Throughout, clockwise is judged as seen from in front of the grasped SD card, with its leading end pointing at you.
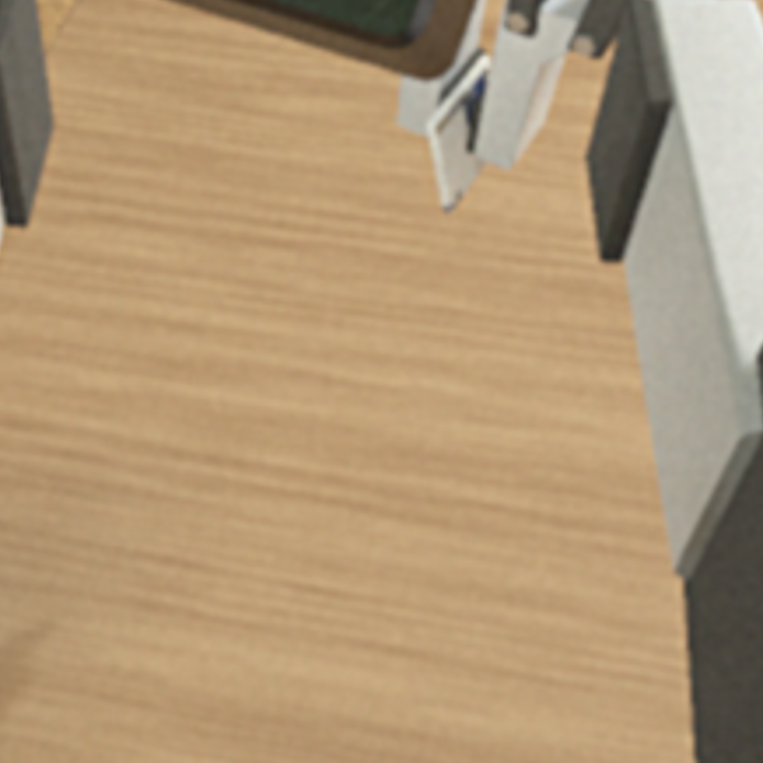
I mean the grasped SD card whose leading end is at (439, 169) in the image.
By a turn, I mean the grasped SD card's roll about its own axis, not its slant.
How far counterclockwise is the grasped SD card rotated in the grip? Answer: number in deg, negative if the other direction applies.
19
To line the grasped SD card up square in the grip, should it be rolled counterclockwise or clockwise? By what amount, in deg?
Clockwise, 19°
